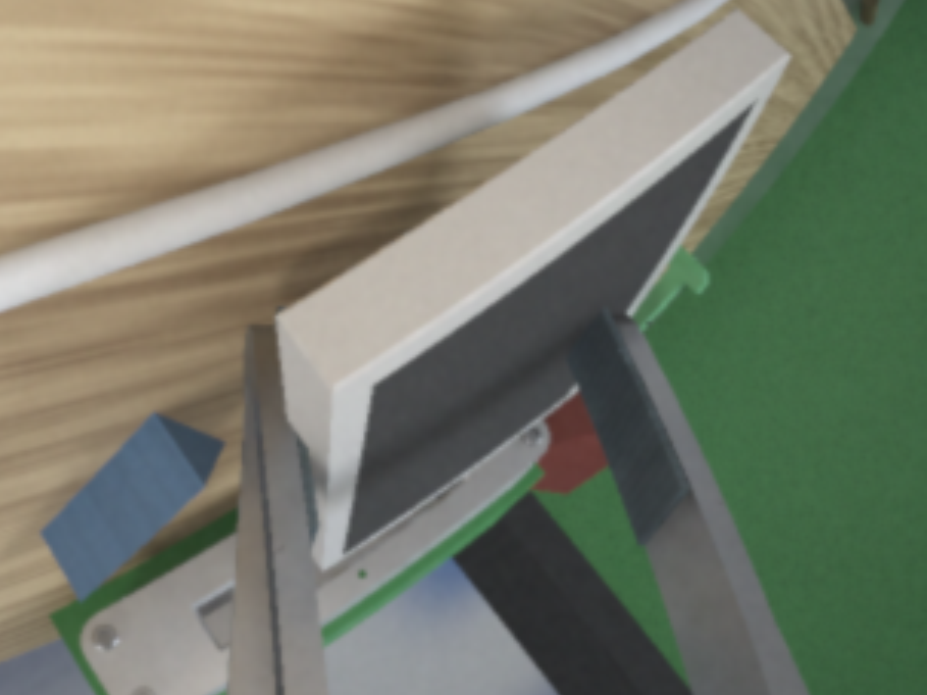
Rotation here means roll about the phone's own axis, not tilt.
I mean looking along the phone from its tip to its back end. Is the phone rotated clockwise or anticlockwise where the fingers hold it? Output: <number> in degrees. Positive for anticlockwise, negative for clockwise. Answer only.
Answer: -29

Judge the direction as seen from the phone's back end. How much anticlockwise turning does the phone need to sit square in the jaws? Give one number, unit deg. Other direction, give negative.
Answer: -29

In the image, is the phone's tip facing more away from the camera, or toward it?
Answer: away

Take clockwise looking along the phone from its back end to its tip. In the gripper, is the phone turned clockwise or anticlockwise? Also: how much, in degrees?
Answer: anticlockwise, 29°

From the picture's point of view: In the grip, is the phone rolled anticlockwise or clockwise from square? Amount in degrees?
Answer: anticlockwise, 29°
